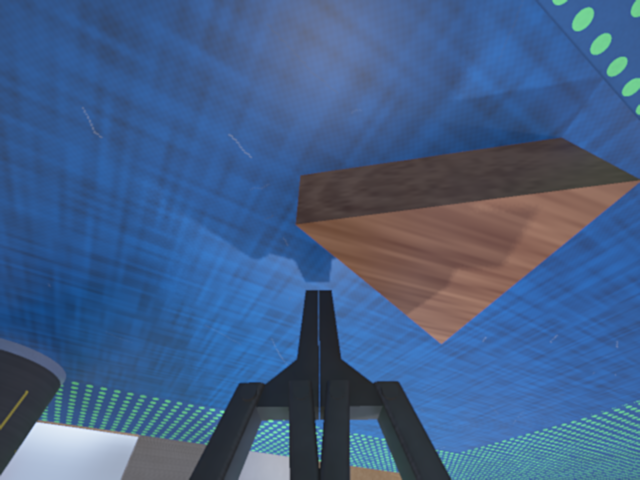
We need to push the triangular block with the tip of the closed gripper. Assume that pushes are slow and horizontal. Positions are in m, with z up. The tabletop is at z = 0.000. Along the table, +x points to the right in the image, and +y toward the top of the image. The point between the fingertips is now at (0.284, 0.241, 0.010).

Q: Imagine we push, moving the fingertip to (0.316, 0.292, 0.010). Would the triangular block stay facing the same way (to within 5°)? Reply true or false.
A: false
